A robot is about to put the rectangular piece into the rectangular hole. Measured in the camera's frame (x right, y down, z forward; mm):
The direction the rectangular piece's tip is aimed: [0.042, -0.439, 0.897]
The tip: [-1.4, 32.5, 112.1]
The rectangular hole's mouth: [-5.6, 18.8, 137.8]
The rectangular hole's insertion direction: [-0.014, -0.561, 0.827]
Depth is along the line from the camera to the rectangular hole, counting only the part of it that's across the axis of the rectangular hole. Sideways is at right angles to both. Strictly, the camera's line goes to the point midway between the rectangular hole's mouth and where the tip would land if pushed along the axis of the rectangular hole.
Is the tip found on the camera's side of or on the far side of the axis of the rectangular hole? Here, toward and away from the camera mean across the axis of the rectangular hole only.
camera's side
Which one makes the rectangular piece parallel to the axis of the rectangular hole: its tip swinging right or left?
left
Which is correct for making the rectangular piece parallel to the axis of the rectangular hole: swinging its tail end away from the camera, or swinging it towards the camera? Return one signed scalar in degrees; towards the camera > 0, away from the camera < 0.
-8
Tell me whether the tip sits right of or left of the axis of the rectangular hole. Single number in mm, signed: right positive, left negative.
3.7
